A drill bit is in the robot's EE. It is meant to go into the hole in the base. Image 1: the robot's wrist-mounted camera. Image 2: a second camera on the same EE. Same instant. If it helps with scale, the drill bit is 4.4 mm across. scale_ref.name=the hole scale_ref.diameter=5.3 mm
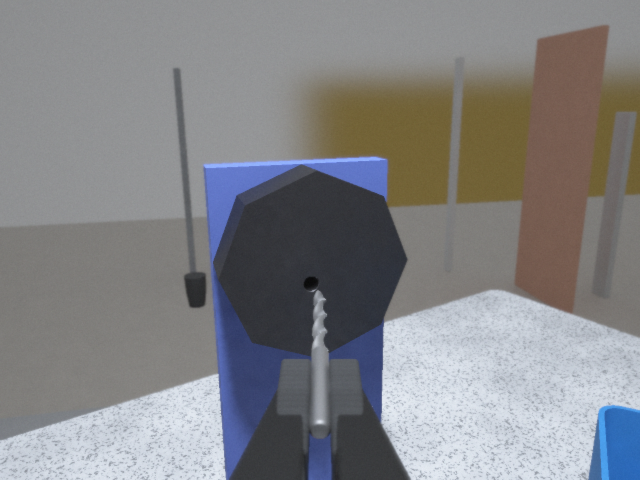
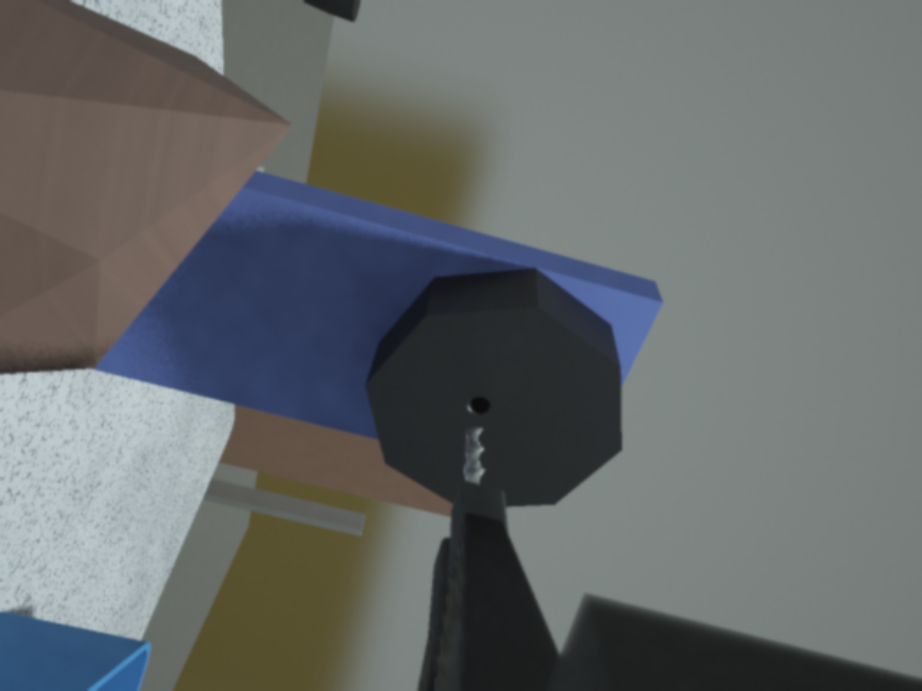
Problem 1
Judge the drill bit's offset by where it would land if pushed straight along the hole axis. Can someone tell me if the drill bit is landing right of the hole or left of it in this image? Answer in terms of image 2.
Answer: It's landing left of it.
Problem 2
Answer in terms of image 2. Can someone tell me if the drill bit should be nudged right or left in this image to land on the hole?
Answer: It should be nudged right.
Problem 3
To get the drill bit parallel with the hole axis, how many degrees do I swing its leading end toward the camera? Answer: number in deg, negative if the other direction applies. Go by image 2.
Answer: 17
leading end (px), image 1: (320, 296)
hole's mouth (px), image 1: (311, 283)
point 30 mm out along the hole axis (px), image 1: (339, 317)
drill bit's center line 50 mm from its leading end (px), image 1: (320, 377)
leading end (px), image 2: (473, 430)
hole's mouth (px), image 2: (479, 406)
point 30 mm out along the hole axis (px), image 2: (472, 490)
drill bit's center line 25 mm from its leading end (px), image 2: (474, 477)
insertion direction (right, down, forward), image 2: [0.06, -0.54, 0.84]
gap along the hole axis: 9.6 mm
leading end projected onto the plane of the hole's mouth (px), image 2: (475, 405)
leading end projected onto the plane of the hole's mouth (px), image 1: (312, 286)
